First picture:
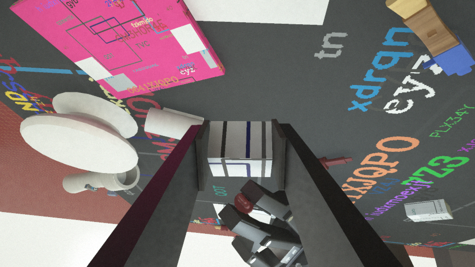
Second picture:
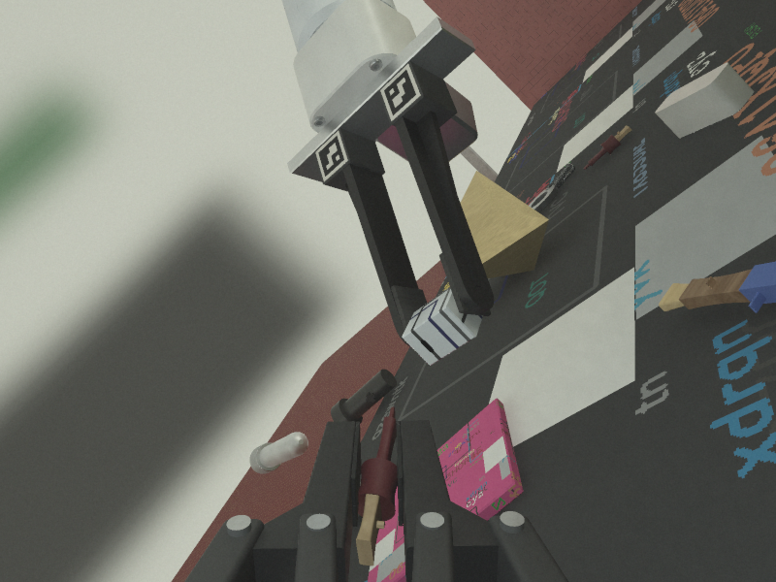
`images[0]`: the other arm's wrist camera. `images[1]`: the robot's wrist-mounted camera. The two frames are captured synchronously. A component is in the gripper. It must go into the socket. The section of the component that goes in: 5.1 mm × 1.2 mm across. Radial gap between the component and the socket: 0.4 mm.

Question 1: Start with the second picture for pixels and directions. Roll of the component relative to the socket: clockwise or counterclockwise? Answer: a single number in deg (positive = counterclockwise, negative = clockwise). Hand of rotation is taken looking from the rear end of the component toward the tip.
-45
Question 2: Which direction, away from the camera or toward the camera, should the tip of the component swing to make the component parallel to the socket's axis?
away
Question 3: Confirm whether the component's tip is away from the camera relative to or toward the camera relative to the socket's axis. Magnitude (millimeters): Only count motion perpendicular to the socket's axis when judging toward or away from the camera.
toward, 5 mm
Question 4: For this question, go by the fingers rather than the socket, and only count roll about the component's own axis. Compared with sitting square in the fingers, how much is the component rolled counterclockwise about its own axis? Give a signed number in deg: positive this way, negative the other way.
2
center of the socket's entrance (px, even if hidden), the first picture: (228, 158)
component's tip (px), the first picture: (242, 198)
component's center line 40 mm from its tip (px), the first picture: (244, 205)
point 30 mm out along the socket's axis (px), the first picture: (234, 185)
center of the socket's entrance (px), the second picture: (427, 346)
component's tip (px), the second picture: (393, 412)
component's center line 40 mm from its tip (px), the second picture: (365, 549)
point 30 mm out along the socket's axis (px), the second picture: (402, 404)
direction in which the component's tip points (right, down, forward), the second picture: [0.17, -0.63, 0.76]
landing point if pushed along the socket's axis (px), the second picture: (428, 333)
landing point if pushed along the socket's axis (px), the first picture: (237, 167)
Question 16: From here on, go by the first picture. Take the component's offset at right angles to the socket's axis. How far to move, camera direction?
4 mm away from the camera.
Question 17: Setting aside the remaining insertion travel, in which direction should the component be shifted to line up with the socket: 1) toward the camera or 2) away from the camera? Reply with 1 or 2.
2
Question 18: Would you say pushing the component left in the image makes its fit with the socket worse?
No
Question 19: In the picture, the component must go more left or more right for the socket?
More left
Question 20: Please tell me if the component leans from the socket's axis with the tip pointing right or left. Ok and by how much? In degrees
left, 2 deg
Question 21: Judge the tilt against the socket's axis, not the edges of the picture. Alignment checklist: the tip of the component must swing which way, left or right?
right
